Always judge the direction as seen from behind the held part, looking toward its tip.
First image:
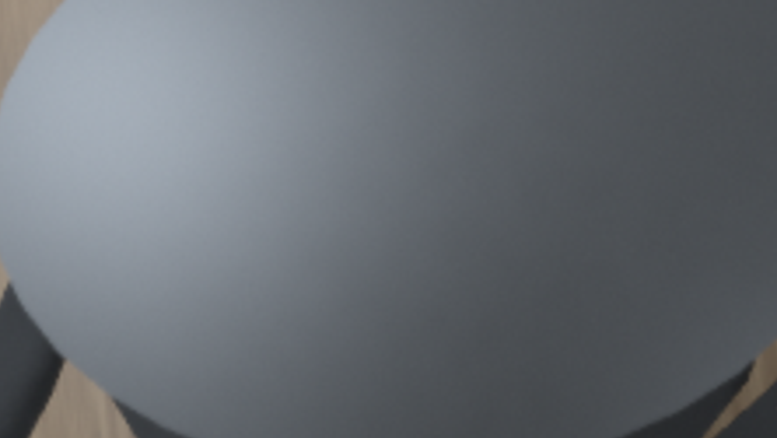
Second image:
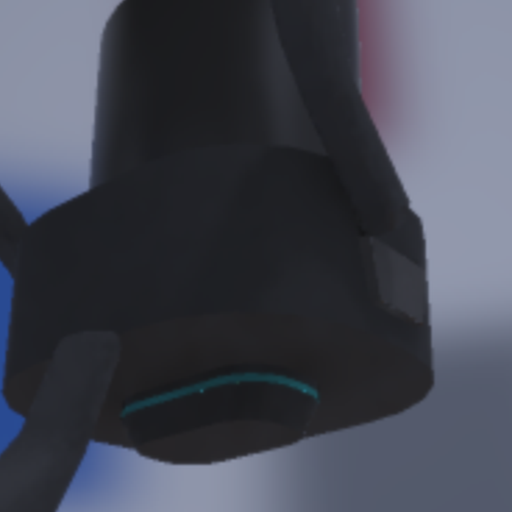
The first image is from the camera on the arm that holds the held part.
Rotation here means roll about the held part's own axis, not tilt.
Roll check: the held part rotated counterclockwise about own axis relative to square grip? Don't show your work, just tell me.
yes

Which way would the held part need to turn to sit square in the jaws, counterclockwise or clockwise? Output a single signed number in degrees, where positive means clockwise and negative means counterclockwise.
5
